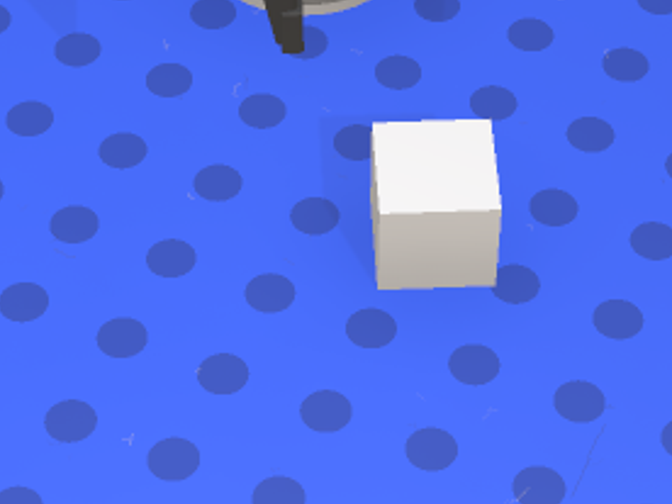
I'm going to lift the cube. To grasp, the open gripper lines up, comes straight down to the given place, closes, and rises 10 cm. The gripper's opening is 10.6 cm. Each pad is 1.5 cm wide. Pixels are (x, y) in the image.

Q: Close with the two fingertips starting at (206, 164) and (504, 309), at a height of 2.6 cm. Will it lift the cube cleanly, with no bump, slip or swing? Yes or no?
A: No
